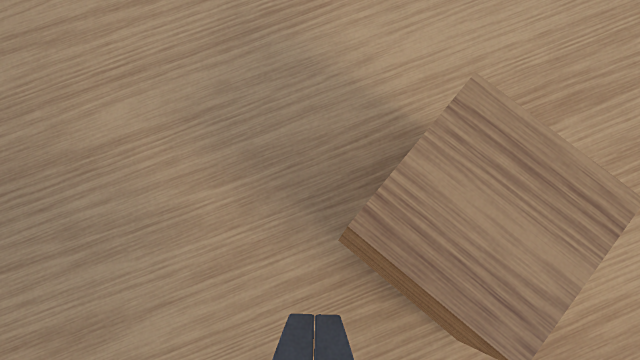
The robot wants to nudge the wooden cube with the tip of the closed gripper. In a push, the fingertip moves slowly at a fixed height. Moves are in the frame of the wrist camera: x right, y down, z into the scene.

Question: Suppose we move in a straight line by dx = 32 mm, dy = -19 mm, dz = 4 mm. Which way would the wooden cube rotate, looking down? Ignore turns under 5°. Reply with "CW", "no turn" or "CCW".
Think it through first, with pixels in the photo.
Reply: The push goes from (314, 320) to (433, 246).
In the photo, it goes mostly right.
The center of mass is at (465, 223). Projected to the push's height, it's at (485, 217).
The push's line passes through the center of mass.
Pushing right, through the center of mass, slides it with almost no turn.
Answer: no turn

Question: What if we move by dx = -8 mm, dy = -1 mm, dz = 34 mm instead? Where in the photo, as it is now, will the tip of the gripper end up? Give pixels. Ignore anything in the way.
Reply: (292, 287)

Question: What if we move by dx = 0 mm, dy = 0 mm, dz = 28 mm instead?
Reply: (315, 294)

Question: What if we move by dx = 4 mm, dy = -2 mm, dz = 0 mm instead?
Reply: (329, 311)

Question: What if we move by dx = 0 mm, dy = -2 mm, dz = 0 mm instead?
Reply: (314, 314)
